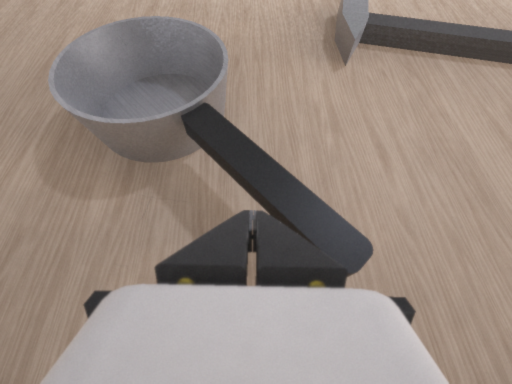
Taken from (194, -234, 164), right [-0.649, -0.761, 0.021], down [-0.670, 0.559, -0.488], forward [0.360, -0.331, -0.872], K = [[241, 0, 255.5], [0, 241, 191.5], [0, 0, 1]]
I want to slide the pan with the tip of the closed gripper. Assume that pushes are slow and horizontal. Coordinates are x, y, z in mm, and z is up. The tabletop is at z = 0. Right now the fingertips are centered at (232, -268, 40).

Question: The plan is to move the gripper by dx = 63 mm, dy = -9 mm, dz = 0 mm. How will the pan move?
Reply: It slides along with almost no turn.

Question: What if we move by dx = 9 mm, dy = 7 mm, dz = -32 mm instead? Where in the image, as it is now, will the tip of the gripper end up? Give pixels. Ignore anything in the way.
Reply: (236, 235)
